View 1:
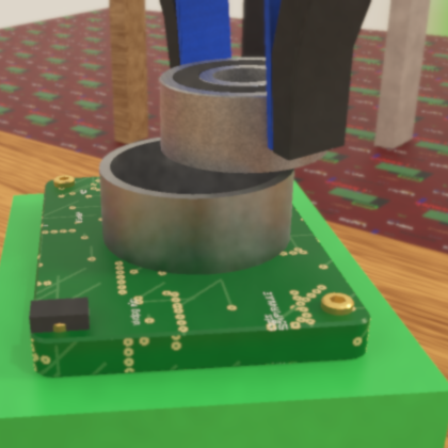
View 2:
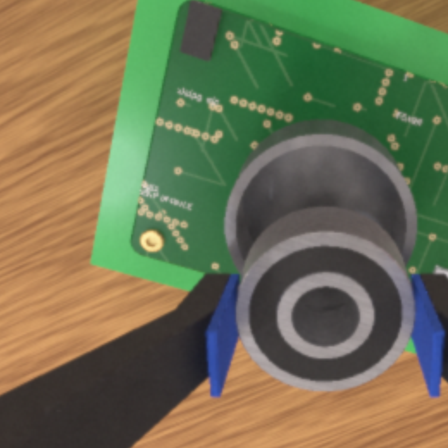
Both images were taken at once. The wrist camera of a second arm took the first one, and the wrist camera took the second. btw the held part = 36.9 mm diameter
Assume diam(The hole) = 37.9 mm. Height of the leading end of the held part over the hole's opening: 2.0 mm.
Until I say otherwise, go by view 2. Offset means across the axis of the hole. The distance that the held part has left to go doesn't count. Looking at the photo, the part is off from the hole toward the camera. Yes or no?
No
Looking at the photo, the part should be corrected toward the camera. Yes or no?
Yes
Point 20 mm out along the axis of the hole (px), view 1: (195, 71)
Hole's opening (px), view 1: (195, 162)
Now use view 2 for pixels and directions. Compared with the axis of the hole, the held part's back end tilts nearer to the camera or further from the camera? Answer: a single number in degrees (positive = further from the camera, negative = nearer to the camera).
0.0
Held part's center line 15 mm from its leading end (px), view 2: (325, 315)
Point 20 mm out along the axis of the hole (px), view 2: (322, 267)
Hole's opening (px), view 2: (321, 230)
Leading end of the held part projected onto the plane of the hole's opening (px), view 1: (242, 153)
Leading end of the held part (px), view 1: (242, 145)
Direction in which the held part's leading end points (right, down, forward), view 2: [-0.02, -0.42, 0.91]
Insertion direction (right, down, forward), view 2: [-0.02, -0.42, 0.91]
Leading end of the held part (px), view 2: (324, 284)
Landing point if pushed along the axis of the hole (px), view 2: (324, 280)
